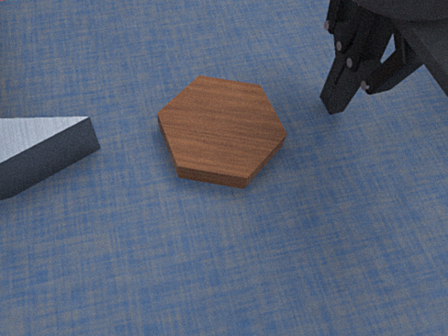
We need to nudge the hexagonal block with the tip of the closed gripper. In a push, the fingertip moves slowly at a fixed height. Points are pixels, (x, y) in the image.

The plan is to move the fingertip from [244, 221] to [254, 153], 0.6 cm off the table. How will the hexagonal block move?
It slides, and turns counterclockwise by about 20° (seen from above).
